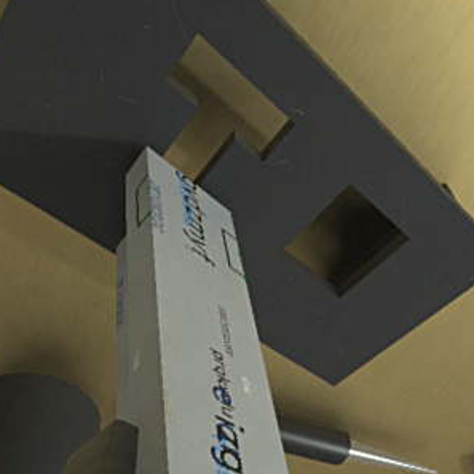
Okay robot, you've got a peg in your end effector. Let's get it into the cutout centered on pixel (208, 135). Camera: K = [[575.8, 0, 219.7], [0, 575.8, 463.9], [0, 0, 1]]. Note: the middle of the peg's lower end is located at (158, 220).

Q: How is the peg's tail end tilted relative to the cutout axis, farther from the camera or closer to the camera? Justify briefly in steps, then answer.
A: If it were straight, the peg would be seen about 33° from end-on
It's seen about 30° from end-on
Its tail end leans 33 - 30 = 3° closer to the camera, so its tip points farther from the camera
Final answer: Closer
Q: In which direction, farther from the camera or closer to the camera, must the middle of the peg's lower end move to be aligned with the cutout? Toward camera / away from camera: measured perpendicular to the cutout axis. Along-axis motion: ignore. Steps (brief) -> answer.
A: Tip at (158, 220), cutout at (208, 135)
Gap along the axis ≈ 1.8 mm
Pushed straight in, it lands at (159, 215)
Its miss has a component of 79.3 px farther from the camera
Scale that way ≈ 5.16 px/mm
Offset = 79.3 / 5.16 = 15.4 mm
Final answer: Closer
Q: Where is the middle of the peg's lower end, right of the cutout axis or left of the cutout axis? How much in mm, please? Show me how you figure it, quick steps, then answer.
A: Tip at (158, 220), cutout at (208, 135)
Gap along the axis ≈ 1.8 mm
Pushed straight in, it lands at (159, 215)
Its miss has a component of 51.9 px left
Scale that way ≈ 5.29 px/mm
Offset = 51.9 / 5.29 = 9.8 mm
Final answer: Left, 9.8 mm
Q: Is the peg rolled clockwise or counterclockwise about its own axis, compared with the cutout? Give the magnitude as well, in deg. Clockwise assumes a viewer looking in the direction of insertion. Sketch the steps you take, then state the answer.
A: Across its tip, its midline runs from (115, 189) to (198, 248)
Matched to the cutout, that would run from (114, 191) to (199, 247)
So it's rolled about 2° clockwise
Final answer: Clockwise, 2 deg
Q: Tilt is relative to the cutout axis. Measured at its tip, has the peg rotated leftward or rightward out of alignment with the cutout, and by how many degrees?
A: Leftward, 3°
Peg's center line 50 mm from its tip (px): (173, 404)
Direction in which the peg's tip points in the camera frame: [-0.11, -0.79, 0.60]
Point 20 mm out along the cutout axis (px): (213, 198)
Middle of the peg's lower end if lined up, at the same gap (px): (209, 140)
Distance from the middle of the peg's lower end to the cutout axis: 18.2 mm
